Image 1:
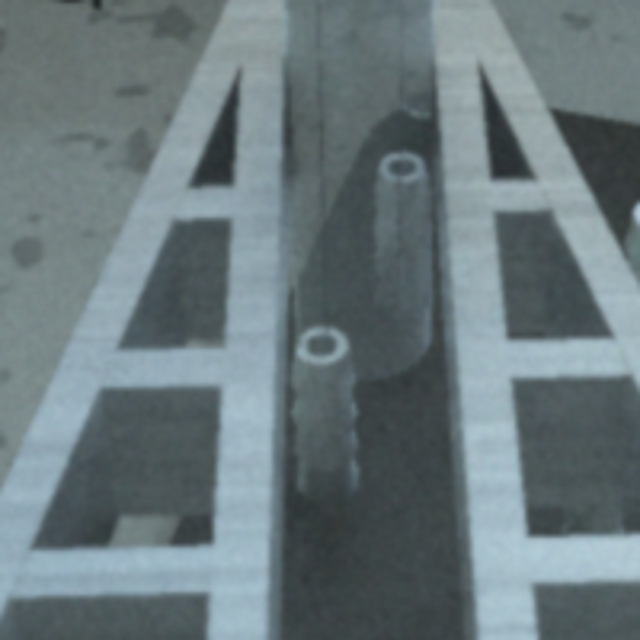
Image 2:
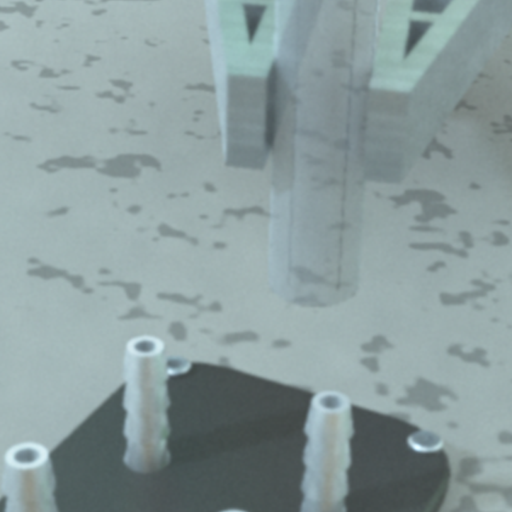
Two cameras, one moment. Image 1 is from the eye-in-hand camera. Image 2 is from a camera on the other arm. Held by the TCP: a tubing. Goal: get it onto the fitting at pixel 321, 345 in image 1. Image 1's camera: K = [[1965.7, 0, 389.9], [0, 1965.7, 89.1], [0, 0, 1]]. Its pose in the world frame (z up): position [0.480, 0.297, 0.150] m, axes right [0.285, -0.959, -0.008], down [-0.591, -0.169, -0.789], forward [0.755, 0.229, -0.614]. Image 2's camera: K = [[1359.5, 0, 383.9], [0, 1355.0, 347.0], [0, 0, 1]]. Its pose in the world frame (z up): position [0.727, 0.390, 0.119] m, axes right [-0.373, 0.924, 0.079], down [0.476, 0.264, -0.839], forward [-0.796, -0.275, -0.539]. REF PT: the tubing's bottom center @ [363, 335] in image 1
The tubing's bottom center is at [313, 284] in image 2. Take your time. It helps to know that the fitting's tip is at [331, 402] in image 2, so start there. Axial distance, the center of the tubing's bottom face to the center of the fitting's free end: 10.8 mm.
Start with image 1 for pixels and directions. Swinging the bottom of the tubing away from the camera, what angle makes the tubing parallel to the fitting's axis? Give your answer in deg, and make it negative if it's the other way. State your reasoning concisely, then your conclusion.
Bottom at [363, 335]
30 mm back along its center line: [359, 43]
If it were straight, that would be at [356, 47]
The difference has a component of 3.8 px farther from the camera
At about 8.03 px/mm, that's 3.8 / 8.03 = 0.5 mm
Its tail end leans asin(0.5 / 30) = 1° that way, so its bottom points closer to the camera
So: 1

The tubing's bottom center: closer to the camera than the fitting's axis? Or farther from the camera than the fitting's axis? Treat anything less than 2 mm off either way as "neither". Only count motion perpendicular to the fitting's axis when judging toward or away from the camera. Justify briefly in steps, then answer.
Image 1: bottom at [363, 335], fitting at [321, 345]
Image 2: bottom at [313, 284], fitting at [331, 402]
Let g be the gap along the axis, d the offset away from image 1's camera, and s the offset to the right in image 1
s ≈ 3.6 mm
In image 1 it looks 0.6 mm out along the axis: 0.7 g + 0.71 d - 0.01 s = 0.6
In image 2 it looks 14.5 mm out along the axis: 0.82 g - 0.57 d + 0.03 s = 14.5
Solving: g = 10.8 mm, d = -9.7 mm
So: closer
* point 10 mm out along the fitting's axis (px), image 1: [318, 264]
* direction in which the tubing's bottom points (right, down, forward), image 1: [0.00, 0.80, 0.60]
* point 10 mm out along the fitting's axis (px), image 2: [336, 333]
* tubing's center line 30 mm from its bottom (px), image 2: [324, 56]
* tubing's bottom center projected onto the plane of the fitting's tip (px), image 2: [309, 356]
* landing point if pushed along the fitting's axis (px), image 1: [365, 423]
